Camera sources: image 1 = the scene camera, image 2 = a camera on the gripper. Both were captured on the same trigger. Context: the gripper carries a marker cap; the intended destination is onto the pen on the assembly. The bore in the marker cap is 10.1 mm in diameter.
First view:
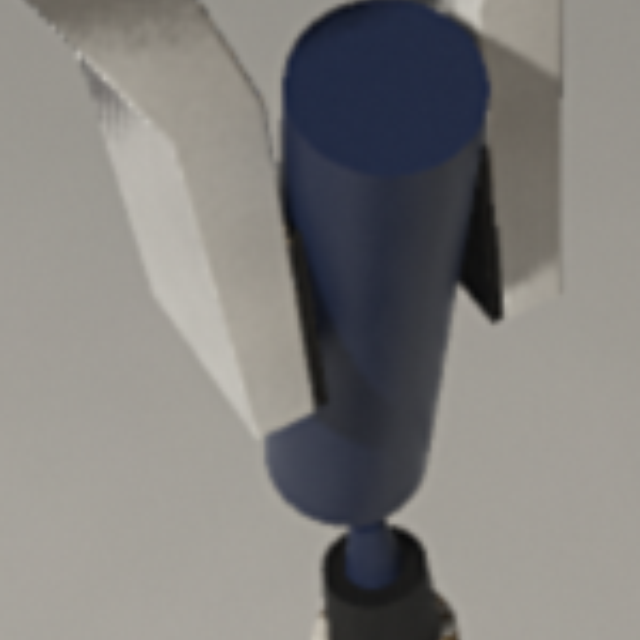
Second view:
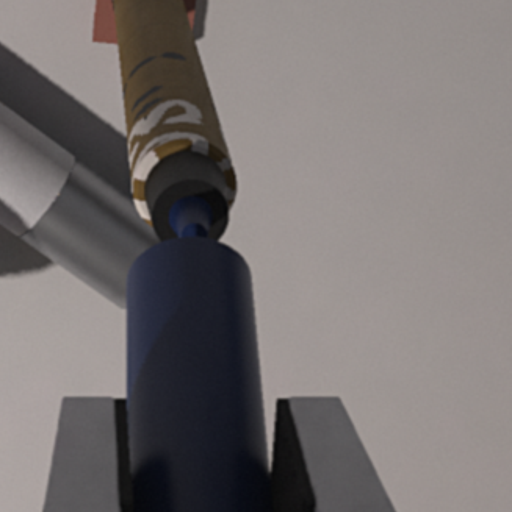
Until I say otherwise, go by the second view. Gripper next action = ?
Swing the marker cap's back end 5.1° right and 19.2° toward the camera, pivoting on its leading end. Shift the marker cap 0.14 cm right and 0.08 cm toward the camera. Then slide it straight on.
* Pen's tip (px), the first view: (367, 519)
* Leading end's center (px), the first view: (346, 451)
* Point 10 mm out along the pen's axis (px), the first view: (353, 433)
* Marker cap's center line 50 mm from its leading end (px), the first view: (382, 124)
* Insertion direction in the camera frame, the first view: [0.09, 0.75, 0.65]
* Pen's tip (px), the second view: (194, 235)
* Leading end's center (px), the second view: (188, 281)
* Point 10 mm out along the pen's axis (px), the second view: (201, 272)
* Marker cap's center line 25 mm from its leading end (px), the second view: (198, 478)
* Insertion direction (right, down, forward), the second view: [0.00, -0.48, 0.88]
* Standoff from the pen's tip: 0.98 cm
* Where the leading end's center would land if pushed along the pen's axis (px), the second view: (182, 244)
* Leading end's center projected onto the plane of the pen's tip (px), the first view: (359, 534)
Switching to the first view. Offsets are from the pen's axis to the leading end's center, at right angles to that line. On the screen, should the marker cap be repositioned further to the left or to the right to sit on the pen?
It should be repositioned further to the right.
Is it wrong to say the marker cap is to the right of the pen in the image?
Yes
